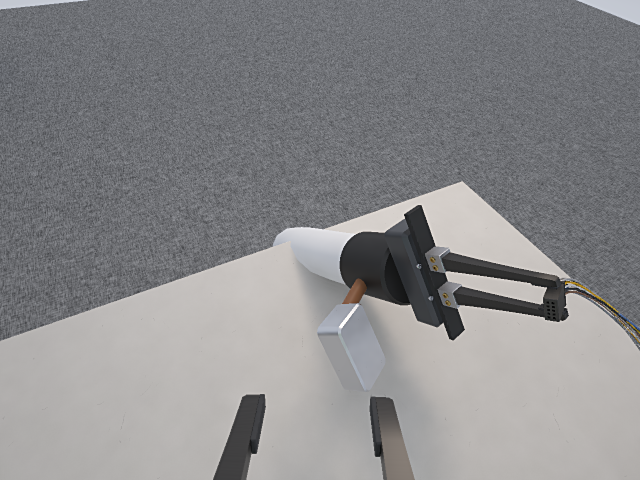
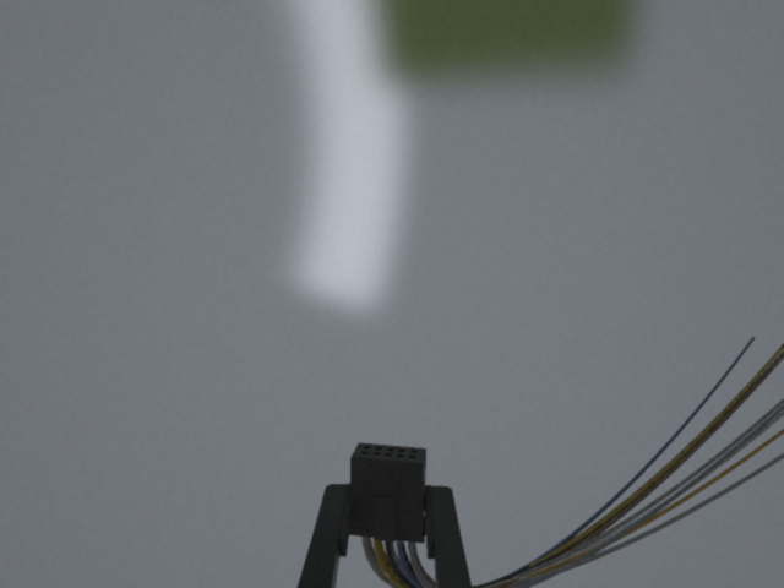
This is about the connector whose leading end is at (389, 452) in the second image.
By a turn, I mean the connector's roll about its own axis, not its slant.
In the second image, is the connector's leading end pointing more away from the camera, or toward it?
Toward
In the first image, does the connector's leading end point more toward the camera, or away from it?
Toward
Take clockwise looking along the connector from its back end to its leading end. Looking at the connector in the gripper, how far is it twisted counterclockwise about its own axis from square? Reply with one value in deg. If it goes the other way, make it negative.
7.5
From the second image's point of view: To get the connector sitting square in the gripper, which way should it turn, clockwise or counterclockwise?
Counterclockwise
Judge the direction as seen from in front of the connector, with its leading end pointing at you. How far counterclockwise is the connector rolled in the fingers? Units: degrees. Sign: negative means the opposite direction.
-7.5
